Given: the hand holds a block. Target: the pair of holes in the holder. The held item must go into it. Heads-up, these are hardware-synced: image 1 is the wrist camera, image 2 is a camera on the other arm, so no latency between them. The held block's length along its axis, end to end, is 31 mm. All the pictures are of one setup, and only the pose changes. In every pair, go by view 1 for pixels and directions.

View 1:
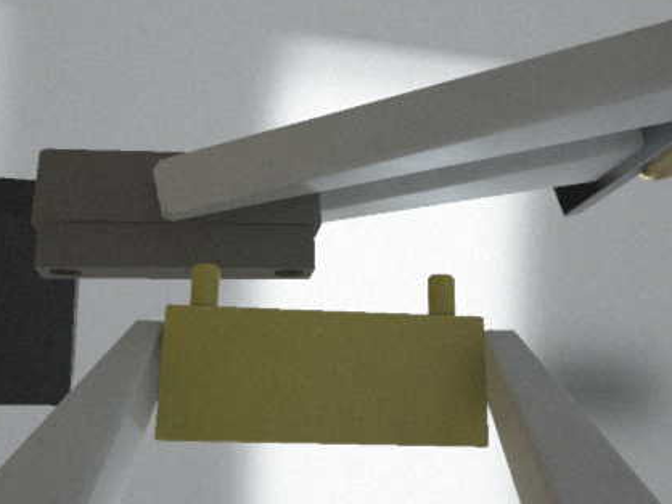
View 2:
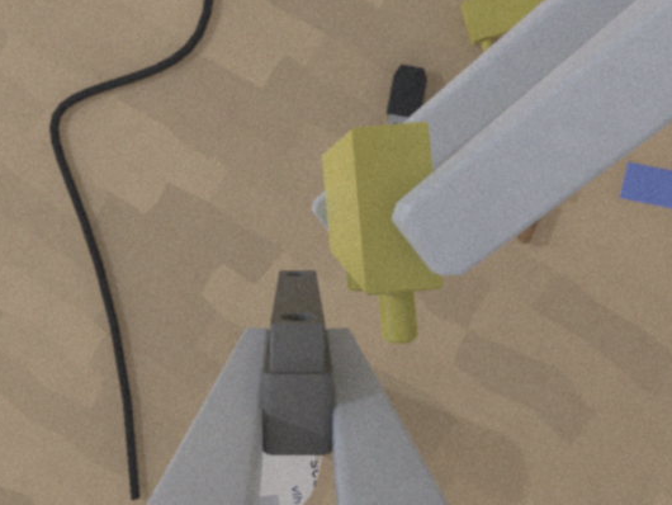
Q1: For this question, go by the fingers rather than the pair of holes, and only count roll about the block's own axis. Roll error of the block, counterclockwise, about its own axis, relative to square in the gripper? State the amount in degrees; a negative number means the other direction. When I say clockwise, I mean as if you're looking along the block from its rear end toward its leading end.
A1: -7
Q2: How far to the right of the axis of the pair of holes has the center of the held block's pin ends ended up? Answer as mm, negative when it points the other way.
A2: 28.6
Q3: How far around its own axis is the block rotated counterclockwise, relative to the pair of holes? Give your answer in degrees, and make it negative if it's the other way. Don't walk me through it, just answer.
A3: 2
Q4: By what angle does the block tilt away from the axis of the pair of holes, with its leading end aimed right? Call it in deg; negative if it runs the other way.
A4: 3
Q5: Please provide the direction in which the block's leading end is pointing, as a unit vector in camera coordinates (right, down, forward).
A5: [0.03, -0.95, 0.30]

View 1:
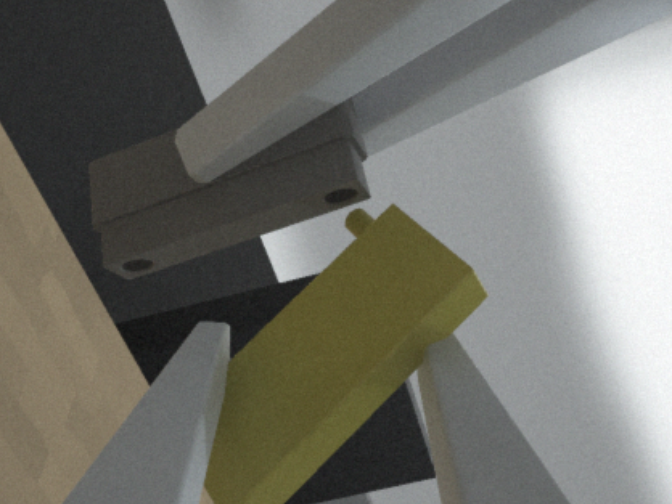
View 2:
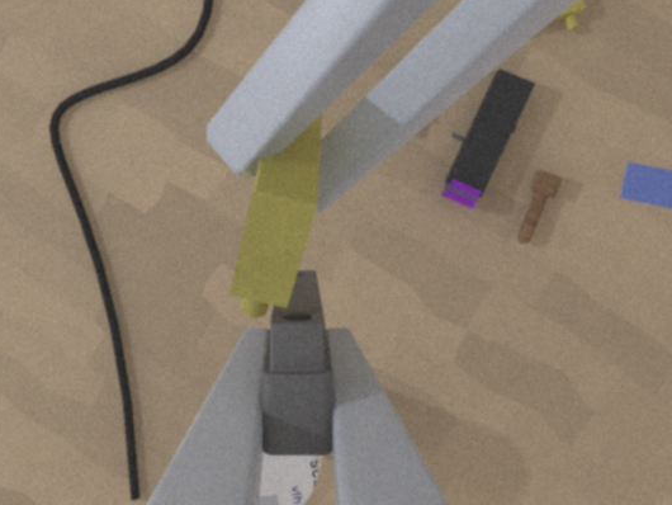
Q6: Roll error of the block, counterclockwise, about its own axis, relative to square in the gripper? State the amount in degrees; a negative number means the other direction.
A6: 31
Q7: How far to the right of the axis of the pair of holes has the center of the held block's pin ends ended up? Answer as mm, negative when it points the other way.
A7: 4.9
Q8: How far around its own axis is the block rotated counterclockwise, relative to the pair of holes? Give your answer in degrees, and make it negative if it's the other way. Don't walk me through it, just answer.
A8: 0
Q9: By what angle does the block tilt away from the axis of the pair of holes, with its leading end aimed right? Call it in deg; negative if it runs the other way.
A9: -23
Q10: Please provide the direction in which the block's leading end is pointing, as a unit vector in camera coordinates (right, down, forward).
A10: [-0.55, -0.46, 0.70]

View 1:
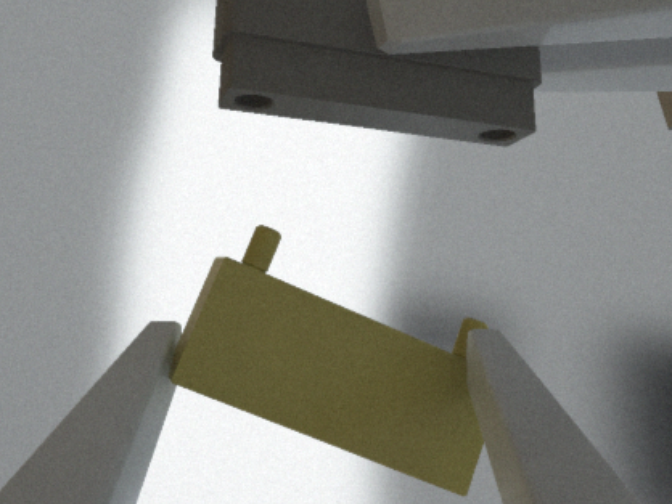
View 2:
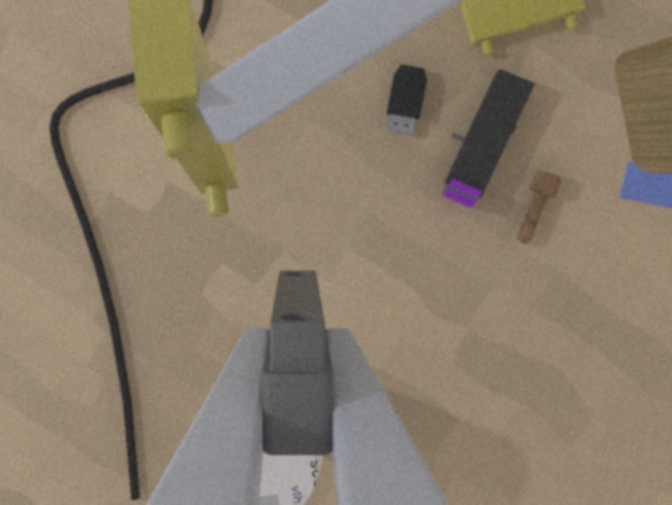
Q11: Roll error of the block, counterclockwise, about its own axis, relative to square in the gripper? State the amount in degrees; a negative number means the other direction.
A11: -18
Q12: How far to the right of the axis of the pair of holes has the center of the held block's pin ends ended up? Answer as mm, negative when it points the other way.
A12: -0.8
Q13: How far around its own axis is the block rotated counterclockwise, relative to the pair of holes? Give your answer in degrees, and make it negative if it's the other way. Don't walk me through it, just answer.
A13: 0
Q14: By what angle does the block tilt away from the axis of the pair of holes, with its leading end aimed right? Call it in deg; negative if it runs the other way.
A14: 21
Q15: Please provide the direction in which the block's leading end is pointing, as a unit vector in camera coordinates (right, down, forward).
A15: [0.37, -0.90, 0.23]

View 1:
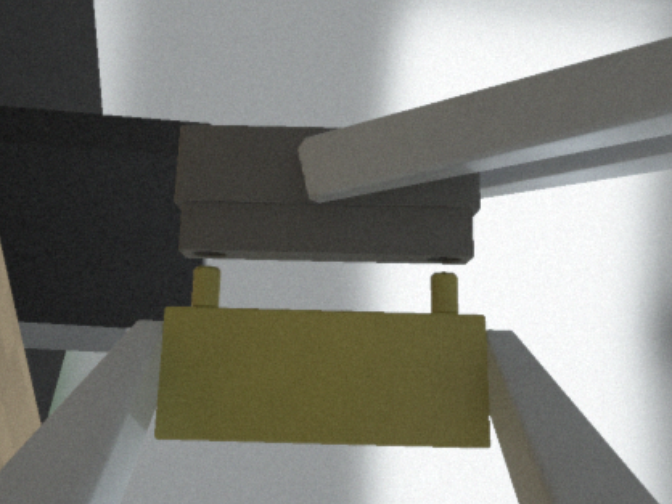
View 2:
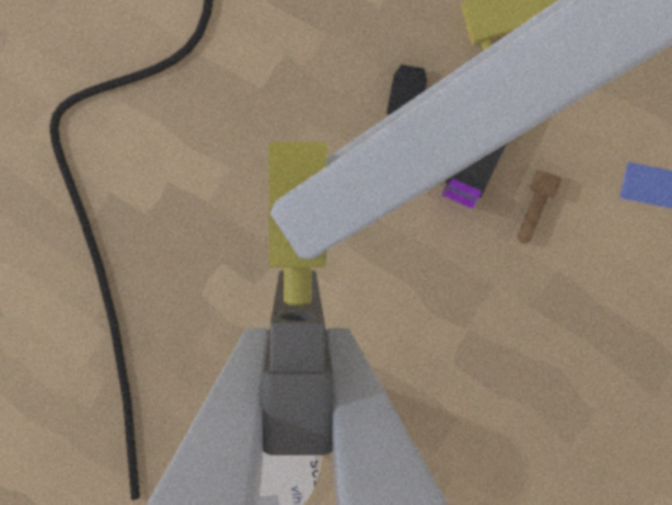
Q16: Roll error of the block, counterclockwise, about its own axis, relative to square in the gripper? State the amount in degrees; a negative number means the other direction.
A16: 0
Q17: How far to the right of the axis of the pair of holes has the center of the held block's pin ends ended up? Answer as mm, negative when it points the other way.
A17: 0.0
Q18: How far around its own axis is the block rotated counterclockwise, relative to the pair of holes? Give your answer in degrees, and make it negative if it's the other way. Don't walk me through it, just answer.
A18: 0
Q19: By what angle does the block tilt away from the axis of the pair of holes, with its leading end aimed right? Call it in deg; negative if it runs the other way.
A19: 0
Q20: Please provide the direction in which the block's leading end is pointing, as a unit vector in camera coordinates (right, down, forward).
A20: [0.03, -0.95, 0.30]

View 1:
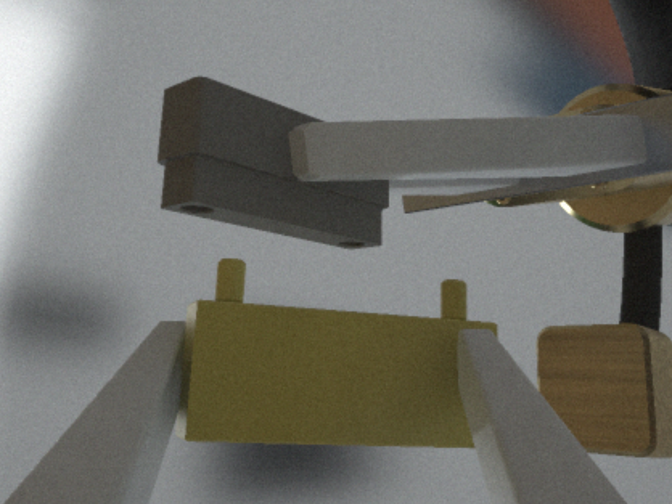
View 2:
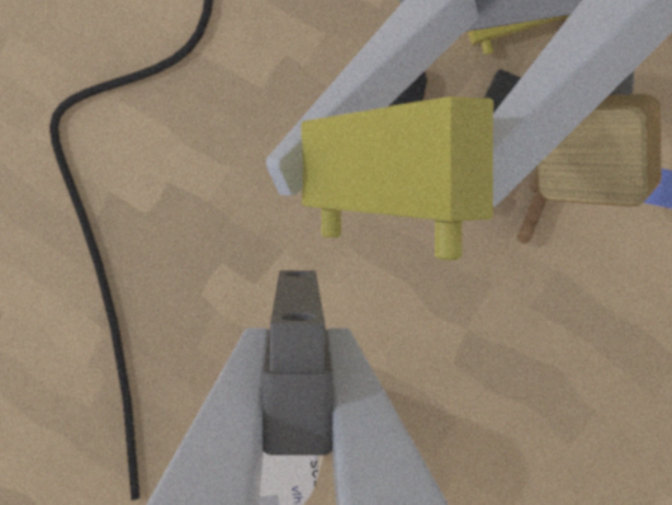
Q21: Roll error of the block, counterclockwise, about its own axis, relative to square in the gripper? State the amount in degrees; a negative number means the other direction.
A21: -19
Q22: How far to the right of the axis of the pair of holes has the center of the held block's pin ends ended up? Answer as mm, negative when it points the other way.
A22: 13.4
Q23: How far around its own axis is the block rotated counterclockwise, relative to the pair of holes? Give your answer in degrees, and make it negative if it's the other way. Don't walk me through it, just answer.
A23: 27
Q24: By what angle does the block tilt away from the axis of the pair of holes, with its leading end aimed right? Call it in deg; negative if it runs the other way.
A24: 1
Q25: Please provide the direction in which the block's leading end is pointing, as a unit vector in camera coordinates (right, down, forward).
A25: [0.05, -0.96, 0.29]
